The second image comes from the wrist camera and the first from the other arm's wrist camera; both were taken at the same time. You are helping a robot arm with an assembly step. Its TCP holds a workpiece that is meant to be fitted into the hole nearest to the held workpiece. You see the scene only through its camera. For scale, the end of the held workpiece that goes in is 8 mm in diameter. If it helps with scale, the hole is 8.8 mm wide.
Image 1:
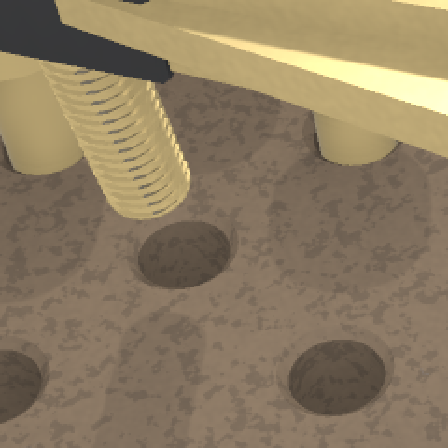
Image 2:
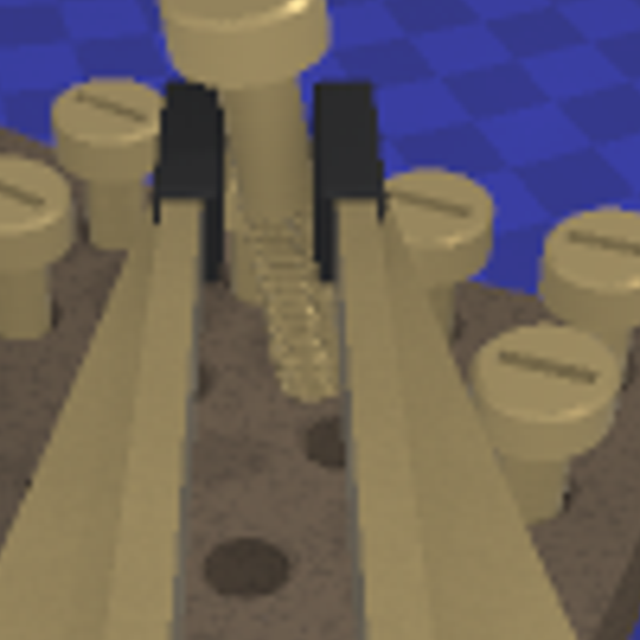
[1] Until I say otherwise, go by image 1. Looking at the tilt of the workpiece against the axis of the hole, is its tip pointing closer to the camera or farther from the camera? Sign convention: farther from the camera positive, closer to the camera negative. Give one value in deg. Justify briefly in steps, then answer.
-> Tip at (149, 186)
10 mm back along its center line: (116, 114)
If it were straight, that would be at (123, 103)
The difference has a component of 8.9 px closer to the camera
At about 7.98 px/mm, that's 8.9 / 7.98 = 1.1 mm
Its top leans asin(1.1 / 10) = 6° that way, so its tip points farther from the camera
Answer: +6

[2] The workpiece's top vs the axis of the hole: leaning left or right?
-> left

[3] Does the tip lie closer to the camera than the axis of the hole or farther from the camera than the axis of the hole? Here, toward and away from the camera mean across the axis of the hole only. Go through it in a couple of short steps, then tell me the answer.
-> Image 1: tip at (149, 186), hole at (182, 247)
Image 2: tip at (314, 378), hole at (342, 437)
Let g be the gap along the axis, d the offset away from image 1's camera, and s the offset to the right in image 1
s ≈ -1.3 mm
In image 1 it looks 6.0 mm out along the axis: 0.7 g + 0.71 d = 6.0
In image 2 it looks -3.2 mm across the axis (right is positive): 0.78 d + 0.63 s = -3.2
Solving: g = 11.7 mm, d = -3.1 mm
Answer: closer

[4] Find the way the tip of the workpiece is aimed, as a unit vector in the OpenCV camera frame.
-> [0.06, 0.49, 0.87]

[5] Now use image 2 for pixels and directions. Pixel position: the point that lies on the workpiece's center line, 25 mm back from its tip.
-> (283, 219)

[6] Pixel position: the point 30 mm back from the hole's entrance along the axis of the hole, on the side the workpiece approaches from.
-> (349, 258)

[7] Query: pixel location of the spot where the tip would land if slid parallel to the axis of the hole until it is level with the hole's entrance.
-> (313, 442)

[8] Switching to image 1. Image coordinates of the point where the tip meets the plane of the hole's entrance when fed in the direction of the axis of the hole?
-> (175, 273)
